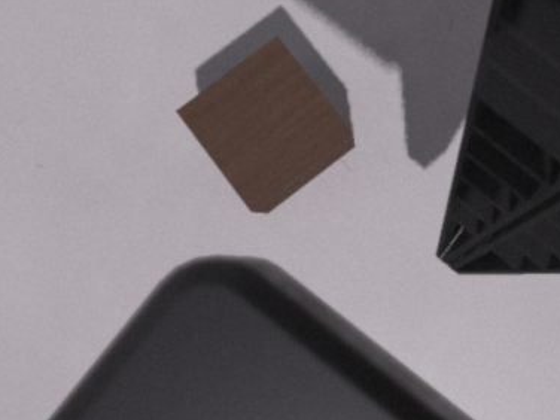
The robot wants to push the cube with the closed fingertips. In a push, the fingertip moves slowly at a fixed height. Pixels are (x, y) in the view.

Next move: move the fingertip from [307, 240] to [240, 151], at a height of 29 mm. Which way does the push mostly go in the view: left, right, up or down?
up

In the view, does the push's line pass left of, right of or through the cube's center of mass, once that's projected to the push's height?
Left of it

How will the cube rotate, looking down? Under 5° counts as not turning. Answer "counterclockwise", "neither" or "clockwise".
clockwise
